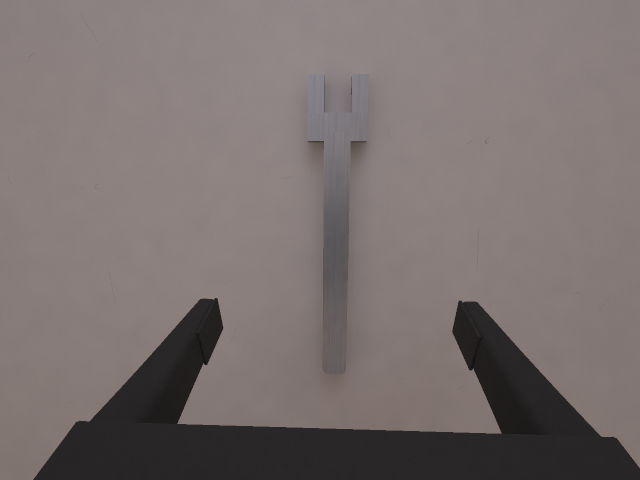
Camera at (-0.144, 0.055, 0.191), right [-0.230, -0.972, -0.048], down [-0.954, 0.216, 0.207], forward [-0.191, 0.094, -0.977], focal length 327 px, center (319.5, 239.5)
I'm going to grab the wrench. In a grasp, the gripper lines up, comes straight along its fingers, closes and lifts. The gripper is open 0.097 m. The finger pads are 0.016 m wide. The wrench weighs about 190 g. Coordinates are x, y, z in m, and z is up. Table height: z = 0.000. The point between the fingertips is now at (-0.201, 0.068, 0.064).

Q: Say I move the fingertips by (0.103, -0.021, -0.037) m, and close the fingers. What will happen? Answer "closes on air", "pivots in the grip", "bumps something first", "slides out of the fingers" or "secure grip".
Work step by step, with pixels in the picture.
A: Open fingertips: (226, 68) and (437, 63)
Their height above the table: 0.027 m
Way in: clear.
Between the pads: nothing. They close 0.017 m short of it.
Answer: closes on air

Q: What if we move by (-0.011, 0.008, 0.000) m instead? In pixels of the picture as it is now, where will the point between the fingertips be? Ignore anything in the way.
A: (323, 342)

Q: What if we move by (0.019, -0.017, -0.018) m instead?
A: (362, 251)

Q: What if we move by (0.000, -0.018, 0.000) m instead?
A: (378, 306)

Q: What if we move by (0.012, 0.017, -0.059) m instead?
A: (302, 258)

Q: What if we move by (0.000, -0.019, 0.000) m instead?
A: (380, 305)

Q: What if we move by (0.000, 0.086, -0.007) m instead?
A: (152, 344)

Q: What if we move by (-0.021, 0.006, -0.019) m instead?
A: (334, 340)

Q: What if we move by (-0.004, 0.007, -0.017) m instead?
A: (322, 310)
